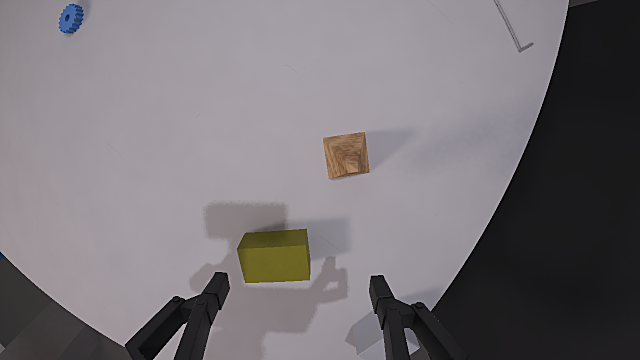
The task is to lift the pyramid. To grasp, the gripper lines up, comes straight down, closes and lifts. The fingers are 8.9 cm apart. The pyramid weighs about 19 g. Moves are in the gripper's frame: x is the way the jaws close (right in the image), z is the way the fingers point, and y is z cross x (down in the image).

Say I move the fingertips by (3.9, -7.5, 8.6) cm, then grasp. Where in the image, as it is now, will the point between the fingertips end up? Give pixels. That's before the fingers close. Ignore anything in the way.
(350, 143)

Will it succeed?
No

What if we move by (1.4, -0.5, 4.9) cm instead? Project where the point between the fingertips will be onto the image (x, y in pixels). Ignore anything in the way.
(319, 241)

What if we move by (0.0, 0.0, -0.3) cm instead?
(298, 287)

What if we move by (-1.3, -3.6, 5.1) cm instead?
(284, 202)

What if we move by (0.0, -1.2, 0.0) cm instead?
(297, 268)
